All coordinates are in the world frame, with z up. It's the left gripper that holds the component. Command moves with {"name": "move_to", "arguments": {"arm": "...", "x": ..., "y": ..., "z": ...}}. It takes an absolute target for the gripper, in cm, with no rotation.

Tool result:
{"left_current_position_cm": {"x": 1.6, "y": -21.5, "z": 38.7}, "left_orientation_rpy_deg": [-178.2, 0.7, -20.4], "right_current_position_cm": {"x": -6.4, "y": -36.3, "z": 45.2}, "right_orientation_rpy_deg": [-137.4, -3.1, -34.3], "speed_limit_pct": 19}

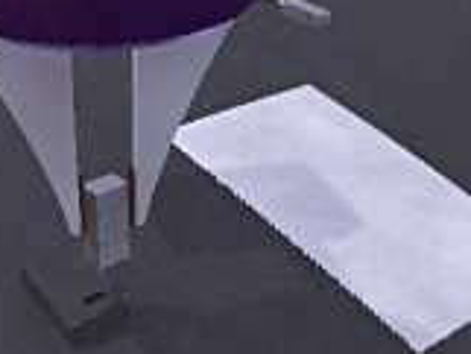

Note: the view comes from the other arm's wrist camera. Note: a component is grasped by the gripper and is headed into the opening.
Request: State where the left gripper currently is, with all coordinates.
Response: {"x": 1.6, "y": -21.5, "z": 38.7}
